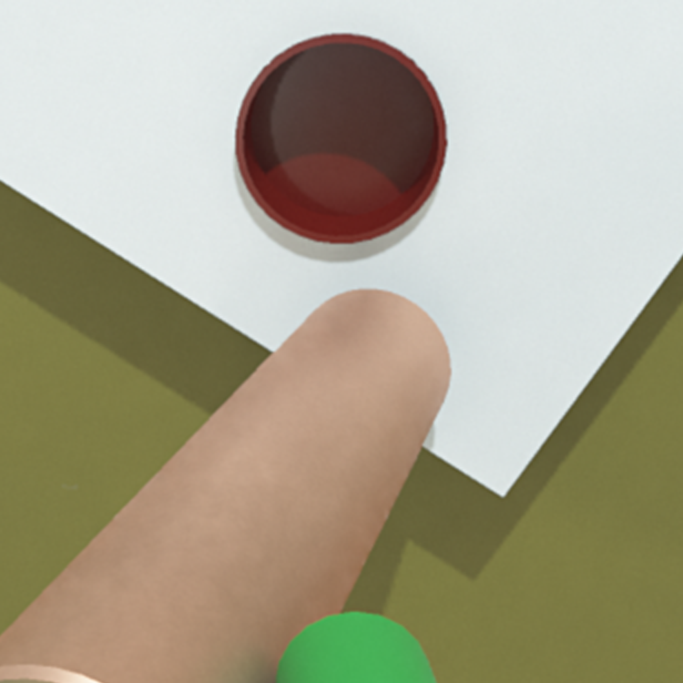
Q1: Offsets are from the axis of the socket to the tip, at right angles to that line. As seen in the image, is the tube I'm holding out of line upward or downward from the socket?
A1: downward
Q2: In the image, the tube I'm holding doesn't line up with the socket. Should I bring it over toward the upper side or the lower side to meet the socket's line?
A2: upper
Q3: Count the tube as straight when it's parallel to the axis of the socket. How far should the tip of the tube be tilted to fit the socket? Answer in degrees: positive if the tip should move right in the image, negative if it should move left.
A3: -11°
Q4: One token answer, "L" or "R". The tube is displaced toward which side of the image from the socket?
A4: R
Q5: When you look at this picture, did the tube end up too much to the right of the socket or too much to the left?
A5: right
